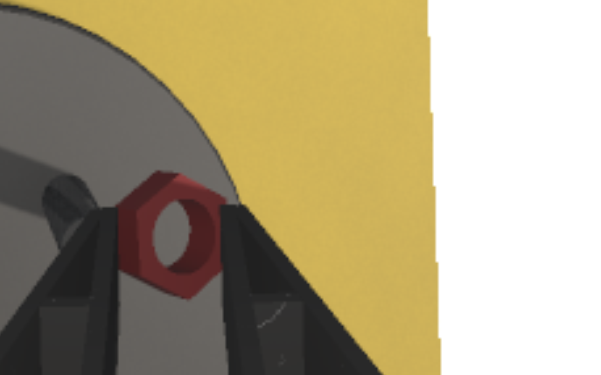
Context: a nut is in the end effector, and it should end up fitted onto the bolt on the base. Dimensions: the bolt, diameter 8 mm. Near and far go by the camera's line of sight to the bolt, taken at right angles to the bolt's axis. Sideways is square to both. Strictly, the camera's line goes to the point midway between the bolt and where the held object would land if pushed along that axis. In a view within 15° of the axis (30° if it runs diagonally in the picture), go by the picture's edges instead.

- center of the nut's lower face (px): (159, 231)
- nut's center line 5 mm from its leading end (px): (178, 234)
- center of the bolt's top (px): (87, 244)
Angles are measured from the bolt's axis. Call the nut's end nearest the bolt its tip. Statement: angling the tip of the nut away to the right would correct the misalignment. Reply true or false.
true
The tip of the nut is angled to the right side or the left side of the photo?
It is angled to the left side.
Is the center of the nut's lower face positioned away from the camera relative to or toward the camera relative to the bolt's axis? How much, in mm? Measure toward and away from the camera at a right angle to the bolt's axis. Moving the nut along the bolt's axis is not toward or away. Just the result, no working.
toward, 3 mm
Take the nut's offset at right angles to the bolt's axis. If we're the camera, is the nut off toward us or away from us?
toward us
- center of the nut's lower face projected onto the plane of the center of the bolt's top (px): (133, 191)
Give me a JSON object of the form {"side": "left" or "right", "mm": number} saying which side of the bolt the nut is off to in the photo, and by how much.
{"side": "right", "mm": 9}
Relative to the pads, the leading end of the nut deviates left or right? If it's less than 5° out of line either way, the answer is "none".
left
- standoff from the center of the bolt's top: 19 mm
